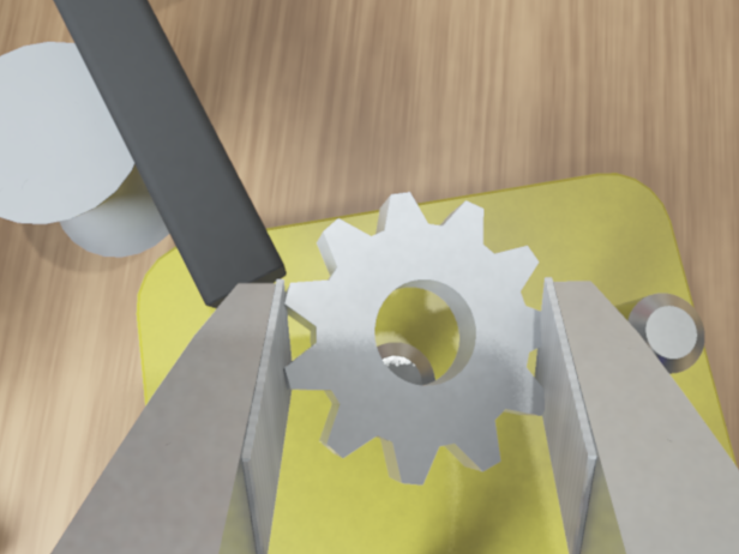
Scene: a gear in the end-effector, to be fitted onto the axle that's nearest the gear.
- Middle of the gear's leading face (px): (412, 336)
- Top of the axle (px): (395, 384)
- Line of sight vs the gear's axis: 13.2°
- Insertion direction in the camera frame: [-0.06, 0.27, 0.96]
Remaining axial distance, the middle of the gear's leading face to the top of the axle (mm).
Hard to tell when looking along the axis: about 0 to 9 mm. A look from the side would help.
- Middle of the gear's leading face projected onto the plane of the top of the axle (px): (409, 338)
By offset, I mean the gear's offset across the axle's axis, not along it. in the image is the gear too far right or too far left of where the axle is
too far right
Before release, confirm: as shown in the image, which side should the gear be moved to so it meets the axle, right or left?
Left
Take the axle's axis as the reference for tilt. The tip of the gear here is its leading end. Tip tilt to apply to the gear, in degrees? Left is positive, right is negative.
-8.5°
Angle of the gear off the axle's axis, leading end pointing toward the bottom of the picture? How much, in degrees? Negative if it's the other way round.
0.9
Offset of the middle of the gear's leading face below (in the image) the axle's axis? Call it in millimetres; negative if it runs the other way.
-6.0
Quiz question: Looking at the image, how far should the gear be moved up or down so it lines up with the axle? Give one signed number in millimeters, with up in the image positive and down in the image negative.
-6.0 mm
